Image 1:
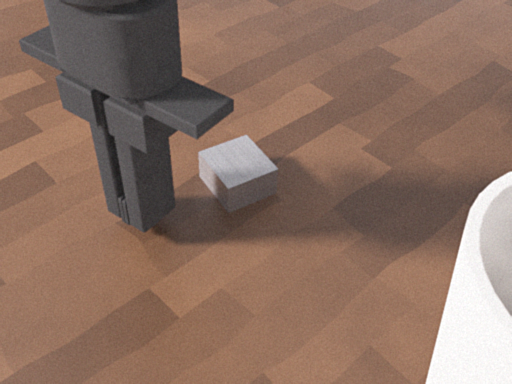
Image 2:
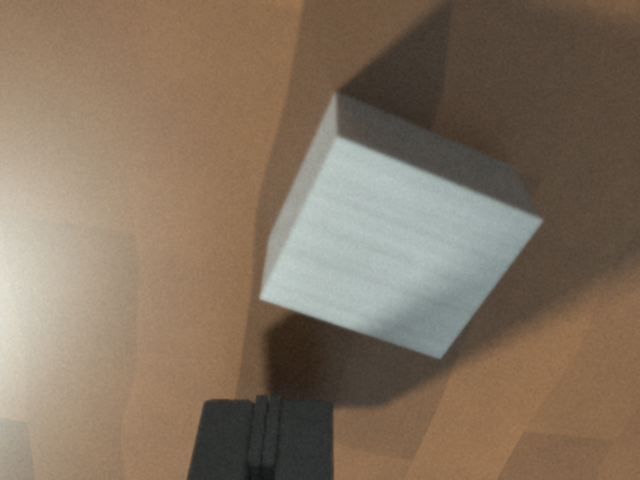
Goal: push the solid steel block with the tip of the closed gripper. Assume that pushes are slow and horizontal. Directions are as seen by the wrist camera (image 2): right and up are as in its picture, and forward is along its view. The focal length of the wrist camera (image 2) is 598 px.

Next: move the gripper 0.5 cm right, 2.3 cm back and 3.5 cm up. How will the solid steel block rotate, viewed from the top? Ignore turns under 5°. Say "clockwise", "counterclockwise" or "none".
clockwise
